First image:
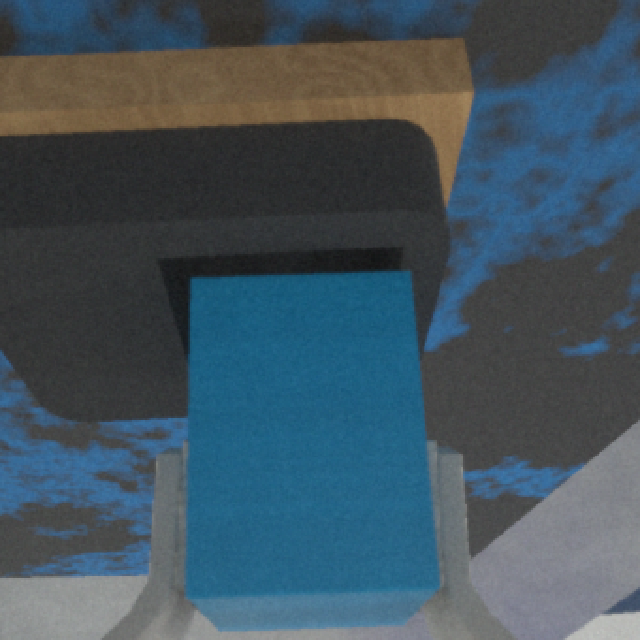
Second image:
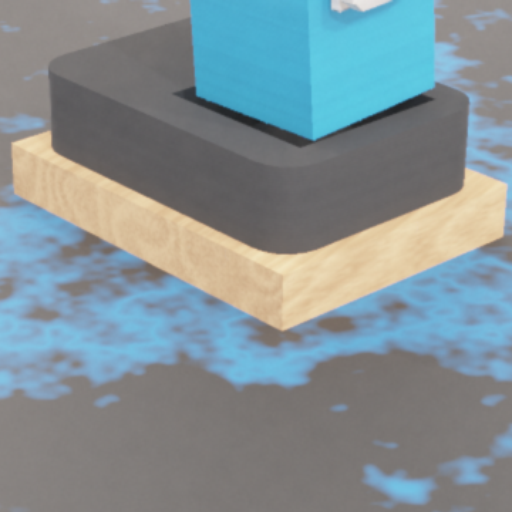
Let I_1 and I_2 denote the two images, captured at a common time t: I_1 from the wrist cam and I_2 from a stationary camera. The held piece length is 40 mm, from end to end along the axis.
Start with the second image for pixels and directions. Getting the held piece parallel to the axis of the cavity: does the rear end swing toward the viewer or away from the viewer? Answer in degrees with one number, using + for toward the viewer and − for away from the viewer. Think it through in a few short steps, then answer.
If it were straight, the held piece would be seen about 69° from end-on
It's seen about 67° from end-on
Its rear end leans 69 - 67 = 2° toward the viewer, so its leading end points away from the viewer
Answer: -2
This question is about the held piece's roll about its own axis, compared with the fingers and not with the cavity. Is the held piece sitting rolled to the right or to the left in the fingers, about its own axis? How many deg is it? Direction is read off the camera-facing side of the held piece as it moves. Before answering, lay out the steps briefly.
Across its leading end, its midline runs from (253, 118) to (373, 68)
Square in the fingers, that would run from (253, 118) to (373, 68)
So it's rolled about 0°
Answer: 0°
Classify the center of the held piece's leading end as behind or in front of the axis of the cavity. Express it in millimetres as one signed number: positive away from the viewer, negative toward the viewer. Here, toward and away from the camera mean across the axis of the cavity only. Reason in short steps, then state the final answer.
The second image: leading end at (314, 92), cavity at (302, 96)
The first image: leading end at (302, 333), cavity at (285, 328)
Let g be the gap along the axis, d the offset away from the second image's camera, and s the offset to the right in the second image
s ≈ 1.9 mm
In the second image it looks 0.6 mm out along the axis: 0.93 g + 0.36 d = 0.6
In the first image it looks 0.8 mm out along the axis: 0.8 g - 0.42 d - 0.42 s = 0.8
Solving: g = 1.2 mm, d = -1.5 mm
Answer: -1.5
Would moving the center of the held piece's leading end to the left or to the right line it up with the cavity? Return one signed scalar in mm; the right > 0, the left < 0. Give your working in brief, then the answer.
Leading end at (314, 92), cavity at (302, 96)
Gap along the axis ≈ 1.2 mm
Pushed straight in, it lands at (314, 100)
Its miss has a component of 11.8 px to the right
Scale that way ≈ 6.18 px/mm
Offset = 11.8 / 6.18 = 1.9 mm
Answer: -1.9
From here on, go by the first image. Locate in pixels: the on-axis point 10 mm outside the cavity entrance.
(288, 388)
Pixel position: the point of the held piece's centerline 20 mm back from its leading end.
(307, 464)
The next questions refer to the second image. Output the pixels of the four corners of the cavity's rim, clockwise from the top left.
(171, 93), (305, 50), (436, 99), (300, 148)
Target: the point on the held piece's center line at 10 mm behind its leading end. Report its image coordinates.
(312, 34)
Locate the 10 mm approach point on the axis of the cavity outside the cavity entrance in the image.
(304, 37)
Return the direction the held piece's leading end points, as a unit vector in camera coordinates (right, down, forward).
[0.07, 0.87, 0.49]
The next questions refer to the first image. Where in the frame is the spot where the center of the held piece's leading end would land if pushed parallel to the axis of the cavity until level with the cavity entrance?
(301, 326)
